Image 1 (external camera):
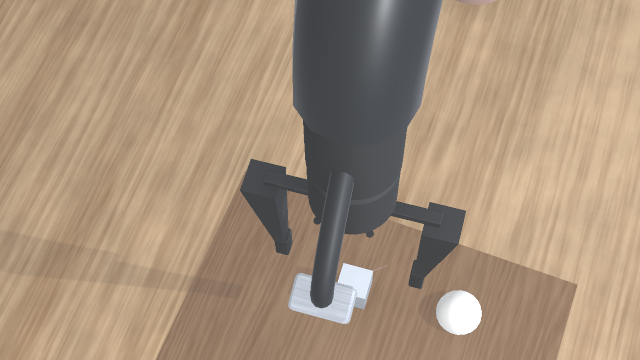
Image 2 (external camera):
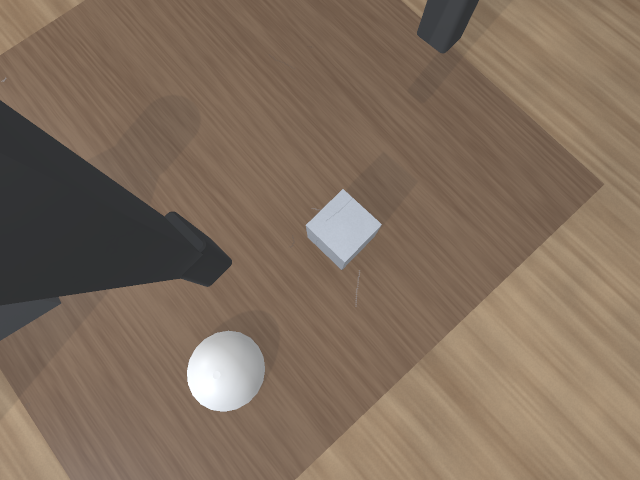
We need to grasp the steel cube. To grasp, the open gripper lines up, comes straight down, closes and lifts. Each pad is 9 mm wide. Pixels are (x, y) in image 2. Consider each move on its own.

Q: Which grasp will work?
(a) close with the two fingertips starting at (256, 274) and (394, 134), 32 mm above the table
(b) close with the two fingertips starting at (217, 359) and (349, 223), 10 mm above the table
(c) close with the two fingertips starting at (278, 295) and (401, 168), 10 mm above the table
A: (c)

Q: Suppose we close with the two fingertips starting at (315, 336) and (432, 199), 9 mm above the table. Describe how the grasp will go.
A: The fingers miss it, and close on air.

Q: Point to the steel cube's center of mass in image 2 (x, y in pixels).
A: (342, 231)
